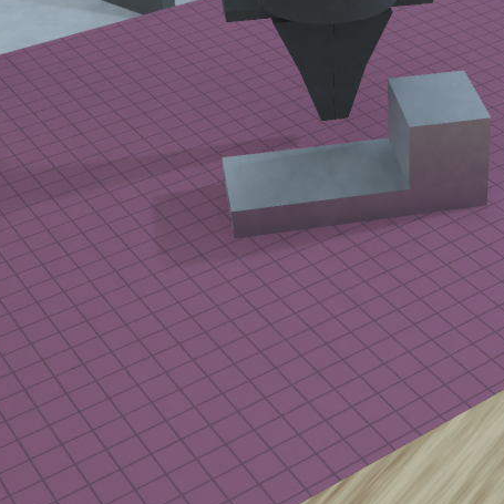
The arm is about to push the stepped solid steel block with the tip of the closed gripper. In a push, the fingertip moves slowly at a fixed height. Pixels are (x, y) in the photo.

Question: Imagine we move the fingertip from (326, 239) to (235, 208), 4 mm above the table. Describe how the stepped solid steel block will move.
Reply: It slides, and turns clockwise by about 15° (seen from above).
